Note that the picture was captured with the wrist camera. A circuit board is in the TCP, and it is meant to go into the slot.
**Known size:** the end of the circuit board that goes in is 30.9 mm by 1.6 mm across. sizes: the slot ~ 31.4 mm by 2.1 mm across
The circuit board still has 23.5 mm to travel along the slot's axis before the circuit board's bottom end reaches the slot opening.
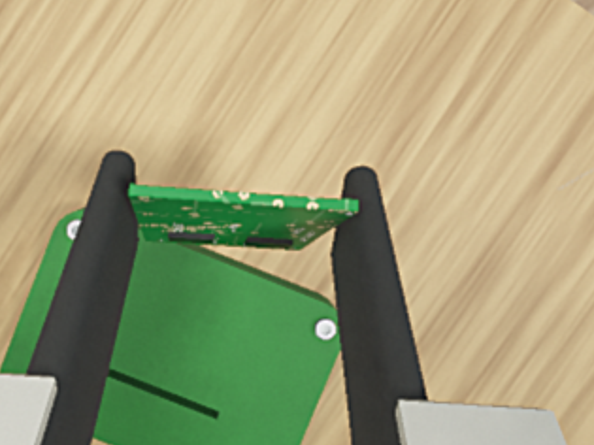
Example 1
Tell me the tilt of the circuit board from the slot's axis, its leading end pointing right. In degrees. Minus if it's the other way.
-5
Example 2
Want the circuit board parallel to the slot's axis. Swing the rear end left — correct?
yes
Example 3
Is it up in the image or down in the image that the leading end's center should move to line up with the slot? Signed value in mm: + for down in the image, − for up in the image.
39.4
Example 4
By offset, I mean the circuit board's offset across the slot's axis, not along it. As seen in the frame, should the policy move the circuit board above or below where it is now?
Below
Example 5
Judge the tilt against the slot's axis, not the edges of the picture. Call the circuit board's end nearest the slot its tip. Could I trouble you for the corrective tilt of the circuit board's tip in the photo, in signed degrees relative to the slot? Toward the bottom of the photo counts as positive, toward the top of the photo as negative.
-16°
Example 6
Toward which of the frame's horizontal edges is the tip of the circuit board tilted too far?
Toward the bottom edge
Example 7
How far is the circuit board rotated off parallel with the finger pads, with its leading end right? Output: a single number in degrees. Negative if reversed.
-4
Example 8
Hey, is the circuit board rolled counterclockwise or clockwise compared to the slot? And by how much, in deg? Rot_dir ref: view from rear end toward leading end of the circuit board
counterclockwise, 18°
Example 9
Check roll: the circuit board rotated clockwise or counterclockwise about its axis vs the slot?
counterclockwise
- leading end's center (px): [223, 242]
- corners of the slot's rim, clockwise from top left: [98, 363], [220, 411], [217, 419], [94, 371]
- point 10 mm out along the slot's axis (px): [152, 408]
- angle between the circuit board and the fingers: 49°
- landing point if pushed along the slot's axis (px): [225, 227]
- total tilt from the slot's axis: 17°
